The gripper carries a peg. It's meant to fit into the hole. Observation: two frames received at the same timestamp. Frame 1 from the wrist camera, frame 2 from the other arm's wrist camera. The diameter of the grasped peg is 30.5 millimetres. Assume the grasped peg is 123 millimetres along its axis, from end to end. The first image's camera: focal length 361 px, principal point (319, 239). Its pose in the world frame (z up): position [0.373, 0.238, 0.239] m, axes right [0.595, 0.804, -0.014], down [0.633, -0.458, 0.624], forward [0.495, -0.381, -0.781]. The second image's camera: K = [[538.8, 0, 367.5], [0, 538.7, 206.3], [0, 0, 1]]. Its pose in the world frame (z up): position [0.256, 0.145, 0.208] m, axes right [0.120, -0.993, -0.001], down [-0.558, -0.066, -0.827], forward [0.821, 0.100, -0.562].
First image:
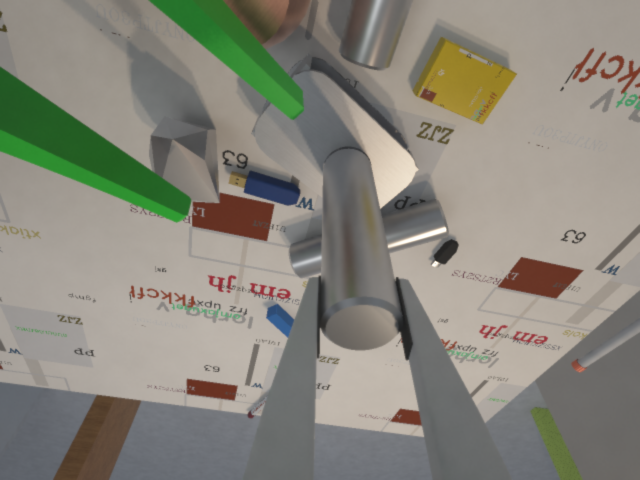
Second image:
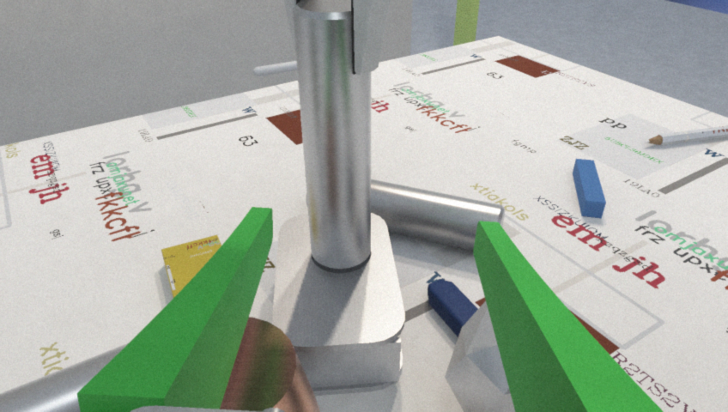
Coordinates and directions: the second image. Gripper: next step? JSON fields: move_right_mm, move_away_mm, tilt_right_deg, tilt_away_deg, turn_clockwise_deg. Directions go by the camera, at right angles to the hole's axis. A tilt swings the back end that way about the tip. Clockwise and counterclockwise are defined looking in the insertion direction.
{"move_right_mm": 0.0, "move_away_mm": 0.1, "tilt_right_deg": 0, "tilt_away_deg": 0, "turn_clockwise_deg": 0}
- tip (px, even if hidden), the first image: (347, 170)
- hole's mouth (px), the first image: (347, 169)
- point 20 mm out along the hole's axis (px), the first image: (348, 185)
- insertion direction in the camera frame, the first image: [0.01, -0.62, 0.78]
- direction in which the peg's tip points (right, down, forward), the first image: [0.02, -0.62, 0.78]
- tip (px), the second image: (341, 251)
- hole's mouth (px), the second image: (341, 253)
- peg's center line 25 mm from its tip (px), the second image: (339, 211)
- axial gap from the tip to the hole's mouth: 1.0 mm
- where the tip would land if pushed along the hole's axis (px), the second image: (341, 253)
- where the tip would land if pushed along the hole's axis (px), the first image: (347, 169)

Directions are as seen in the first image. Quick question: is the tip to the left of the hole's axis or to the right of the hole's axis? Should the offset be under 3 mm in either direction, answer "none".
none
